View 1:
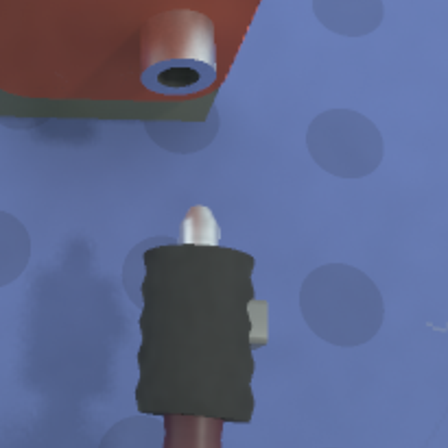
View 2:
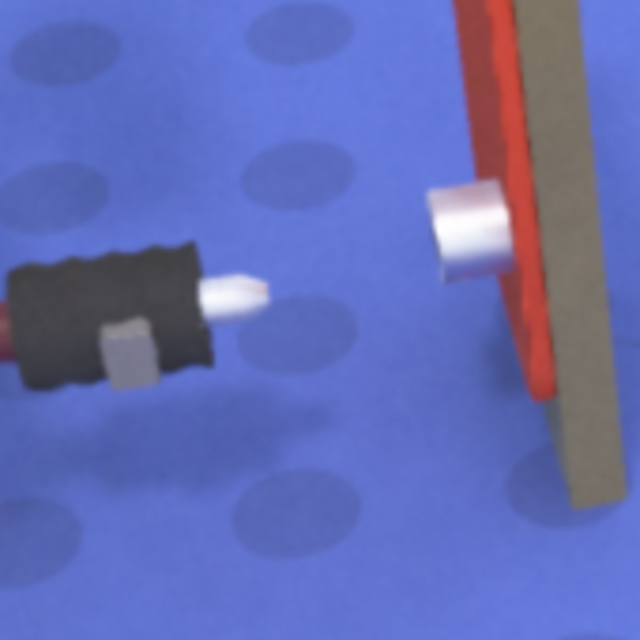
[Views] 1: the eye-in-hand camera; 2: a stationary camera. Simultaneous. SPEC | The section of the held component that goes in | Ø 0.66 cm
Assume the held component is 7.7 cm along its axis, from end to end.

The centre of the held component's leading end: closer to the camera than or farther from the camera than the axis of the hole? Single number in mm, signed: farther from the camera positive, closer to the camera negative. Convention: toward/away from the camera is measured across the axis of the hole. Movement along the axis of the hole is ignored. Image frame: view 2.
-1.1
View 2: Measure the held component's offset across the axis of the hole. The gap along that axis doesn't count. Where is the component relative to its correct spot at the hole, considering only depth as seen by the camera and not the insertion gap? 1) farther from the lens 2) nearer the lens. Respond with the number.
2
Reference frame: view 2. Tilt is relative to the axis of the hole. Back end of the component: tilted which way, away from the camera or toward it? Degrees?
Away from the camera, 3°
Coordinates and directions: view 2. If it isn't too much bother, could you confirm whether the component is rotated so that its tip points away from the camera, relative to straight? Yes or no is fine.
No
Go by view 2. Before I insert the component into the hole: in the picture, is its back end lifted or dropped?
Lifted
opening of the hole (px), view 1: [178, 77]
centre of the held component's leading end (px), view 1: [199, 209]
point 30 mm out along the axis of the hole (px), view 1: [183, 239]
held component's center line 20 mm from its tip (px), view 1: [196, 328]
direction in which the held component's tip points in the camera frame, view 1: [0.10, -0.93, 0.35]
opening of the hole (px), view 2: [435, 237]
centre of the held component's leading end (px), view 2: [268, 295]
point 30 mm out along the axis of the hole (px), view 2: [218, 276]
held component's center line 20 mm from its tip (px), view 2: [119, 315]
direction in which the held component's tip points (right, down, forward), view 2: [0.97, -0.14, 0.19]
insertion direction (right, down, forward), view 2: [0.95, -0.18, 0.24]
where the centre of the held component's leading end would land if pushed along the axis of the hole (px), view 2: [441, 263]
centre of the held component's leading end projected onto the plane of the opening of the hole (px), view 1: [194, 83]
